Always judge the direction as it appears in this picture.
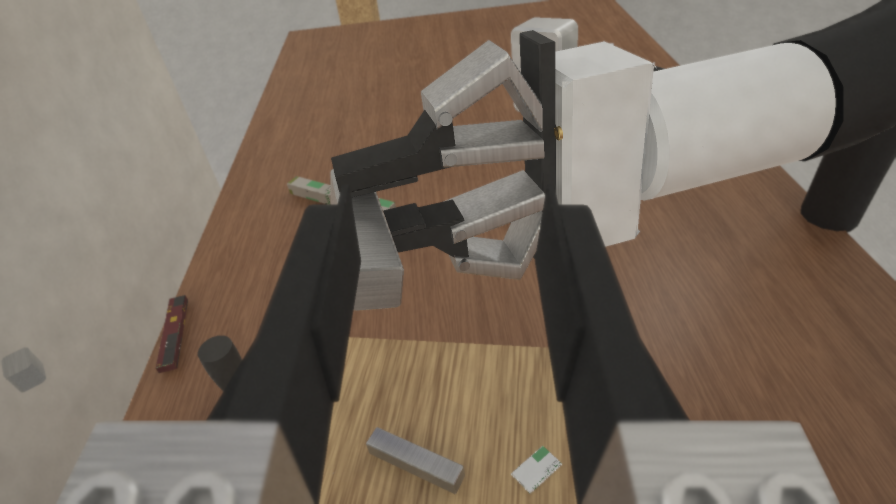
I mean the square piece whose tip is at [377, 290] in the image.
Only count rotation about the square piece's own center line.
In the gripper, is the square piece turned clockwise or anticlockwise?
clockwise
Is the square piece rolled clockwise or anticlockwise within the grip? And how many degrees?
clockwise, 14°
